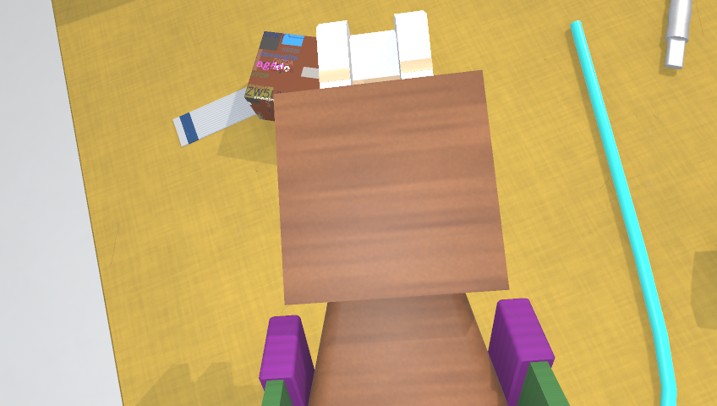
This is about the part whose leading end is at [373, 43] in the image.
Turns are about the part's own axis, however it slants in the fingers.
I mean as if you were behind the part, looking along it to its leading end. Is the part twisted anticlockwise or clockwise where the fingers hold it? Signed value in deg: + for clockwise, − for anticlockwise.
-3
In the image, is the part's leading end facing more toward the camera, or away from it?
away
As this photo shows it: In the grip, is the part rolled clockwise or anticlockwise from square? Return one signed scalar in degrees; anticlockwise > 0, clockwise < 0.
3
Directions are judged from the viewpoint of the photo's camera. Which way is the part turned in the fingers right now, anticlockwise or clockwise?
anticlockwise
